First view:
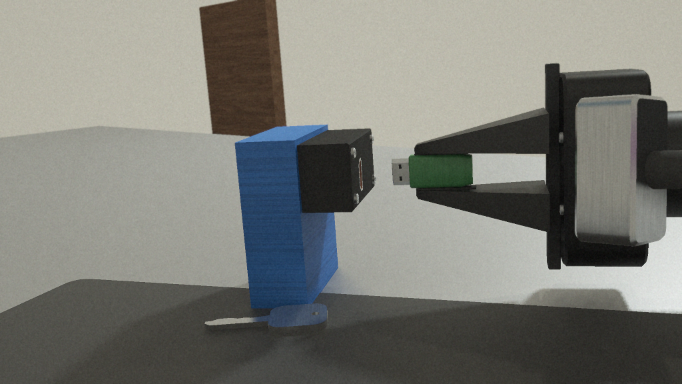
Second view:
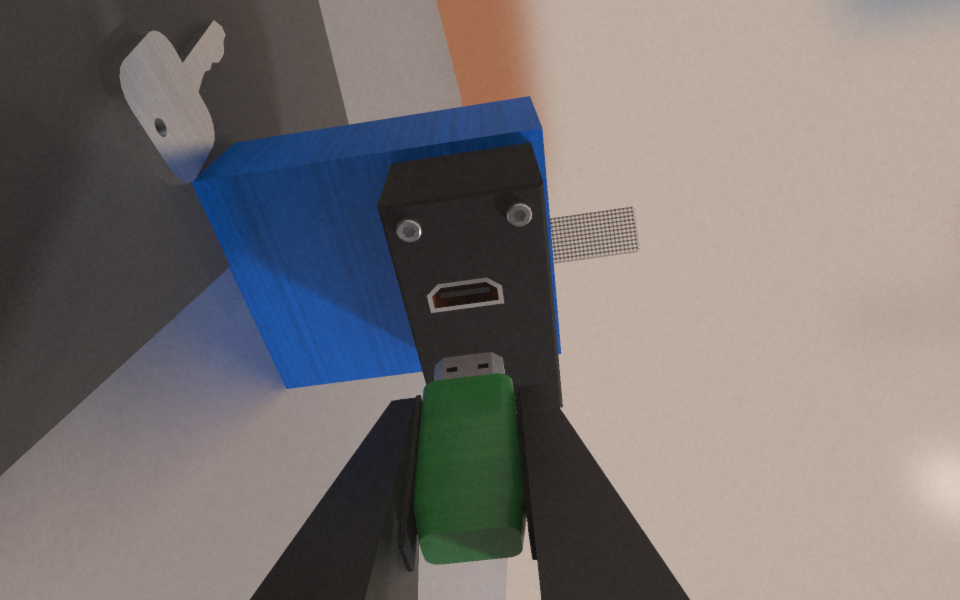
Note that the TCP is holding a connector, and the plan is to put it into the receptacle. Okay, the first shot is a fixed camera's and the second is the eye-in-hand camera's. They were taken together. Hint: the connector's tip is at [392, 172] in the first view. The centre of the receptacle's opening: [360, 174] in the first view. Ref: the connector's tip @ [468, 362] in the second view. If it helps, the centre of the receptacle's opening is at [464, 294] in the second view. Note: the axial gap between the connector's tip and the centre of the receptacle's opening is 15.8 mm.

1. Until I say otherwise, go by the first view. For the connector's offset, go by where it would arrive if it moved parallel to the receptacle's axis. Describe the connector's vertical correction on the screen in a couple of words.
Move it down
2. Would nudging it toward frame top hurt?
Yes
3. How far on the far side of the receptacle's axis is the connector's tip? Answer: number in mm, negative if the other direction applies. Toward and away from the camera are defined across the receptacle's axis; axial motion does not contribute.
6.4
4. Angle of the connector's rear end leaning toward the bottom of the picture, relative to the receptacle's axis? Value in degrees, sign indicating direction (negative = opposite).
0
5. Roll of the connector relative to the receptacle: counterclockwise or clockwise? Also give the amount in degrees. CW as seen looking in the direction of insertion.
clockwise, 1 degree
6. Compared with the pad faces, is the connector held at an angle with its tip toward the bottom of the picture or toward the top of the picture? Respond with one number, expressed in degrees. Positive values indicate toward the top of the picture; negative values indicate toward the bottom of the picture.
0
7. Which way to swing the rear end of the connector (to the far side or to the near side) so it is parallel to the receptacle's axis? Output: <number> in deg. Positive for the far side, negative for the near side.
0
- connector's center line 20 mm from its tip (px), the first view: [431, 170]
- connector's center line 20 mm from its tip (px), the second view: [469, 436]
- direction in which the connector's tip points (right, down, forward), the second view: [-0.03, -0.56, 0.83]
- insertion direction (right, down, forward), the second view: [-0.02, -0.56, 0.83]
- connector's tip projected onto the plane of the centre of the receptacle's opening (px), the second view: [468, 318]
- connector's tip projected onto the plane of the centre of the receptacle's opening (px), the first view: [362, 172]
